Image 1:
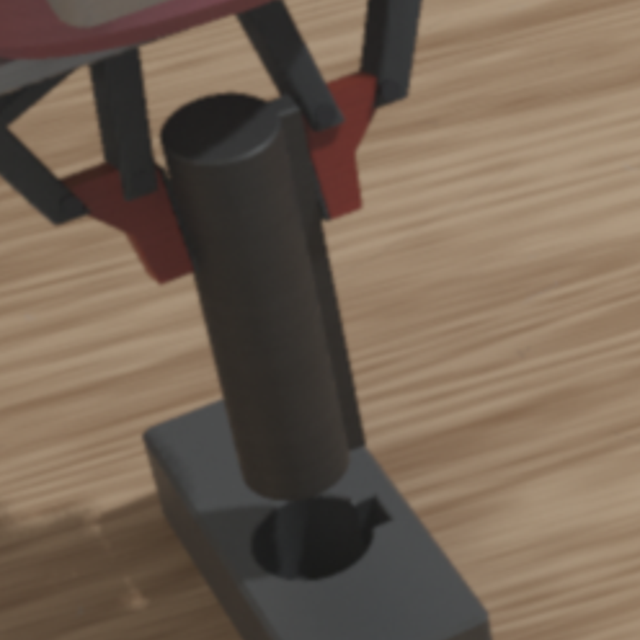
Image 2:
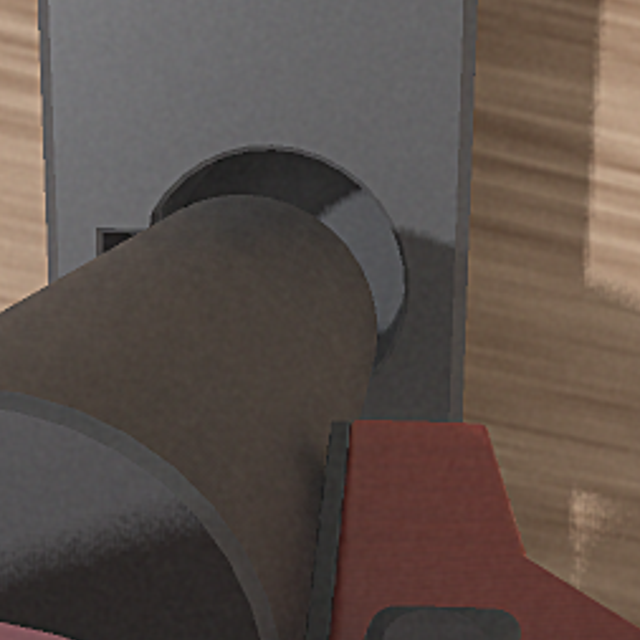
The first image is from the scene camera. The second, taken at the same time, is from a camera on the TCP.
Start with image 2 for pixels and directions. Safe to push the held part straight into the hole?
Yes. It's lined up and straight, so push it straight in.
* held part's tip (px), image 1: (296, 465)
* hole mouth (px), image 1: (312, 536)
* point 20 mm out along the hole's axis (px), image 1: (298, 474)
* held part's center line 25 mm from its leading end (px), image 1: (277, 383)
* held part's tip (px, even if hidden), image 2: (246, 327)
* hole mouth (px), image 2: (272, 286)
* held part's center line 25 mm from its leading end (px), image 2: (211, 376)
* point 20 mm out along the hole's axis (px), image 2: (251, 313)
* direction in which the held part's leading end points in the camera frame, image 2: [-0.01, -0.30, 0.95]
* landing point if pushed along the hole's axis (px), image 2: (270, 296)
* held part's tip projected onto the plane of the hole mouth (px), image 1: (311, 533)
